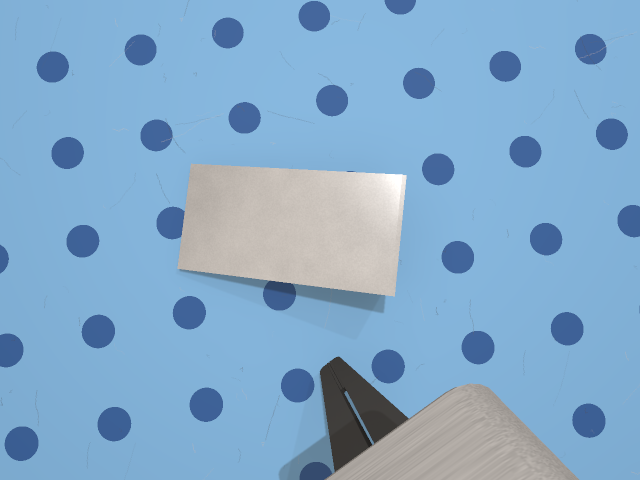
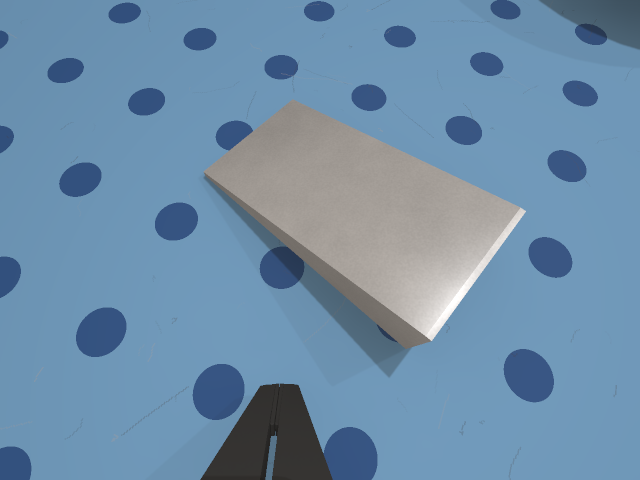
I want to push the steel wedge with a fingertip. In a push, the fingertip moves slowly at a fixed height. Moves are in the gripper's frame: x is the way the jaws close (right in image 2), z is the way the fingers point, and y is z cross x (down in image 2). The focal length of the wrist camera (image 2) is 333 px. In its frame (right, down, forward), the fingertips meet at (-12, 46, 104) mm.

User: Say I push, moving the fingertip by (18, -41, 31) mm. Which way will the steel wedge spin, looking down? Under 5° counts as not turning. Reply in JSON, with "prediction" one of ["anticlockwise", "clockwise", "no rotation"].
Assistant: {"prediction": "clockwise"}

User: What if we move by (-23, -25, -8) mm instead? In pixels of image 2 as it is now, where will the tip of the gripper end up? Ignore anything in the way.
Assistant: (189, 329)

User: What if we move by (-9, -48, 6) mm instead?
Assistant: (244, 235)
